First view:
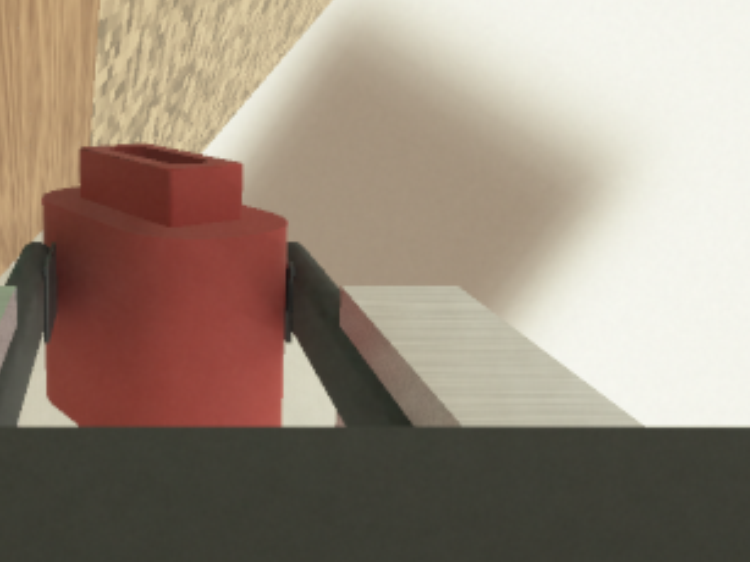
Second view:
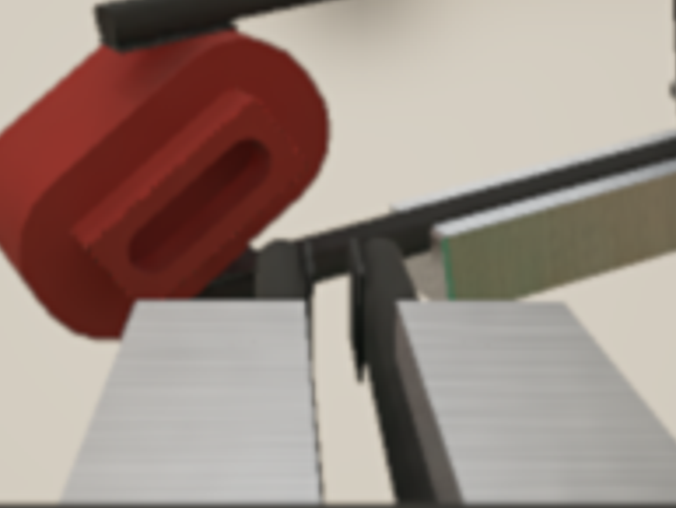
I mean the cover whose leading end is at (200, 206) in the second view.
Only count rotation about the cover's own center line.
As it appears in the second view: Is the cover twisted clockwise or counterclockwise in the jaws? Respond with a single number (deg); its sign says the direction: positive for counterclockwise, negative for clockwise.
29
